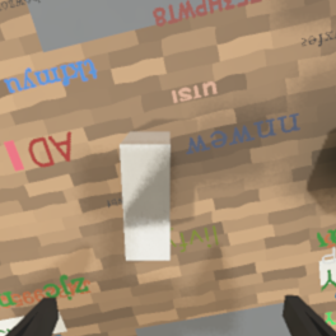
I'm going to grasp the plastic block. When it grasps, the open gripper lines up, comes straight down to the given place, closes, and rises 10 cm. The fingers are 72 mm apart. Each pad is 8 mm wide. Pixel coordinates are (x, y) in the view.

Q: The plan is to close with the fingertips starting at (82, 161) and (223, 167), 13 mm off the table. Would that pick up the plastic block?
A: Yes
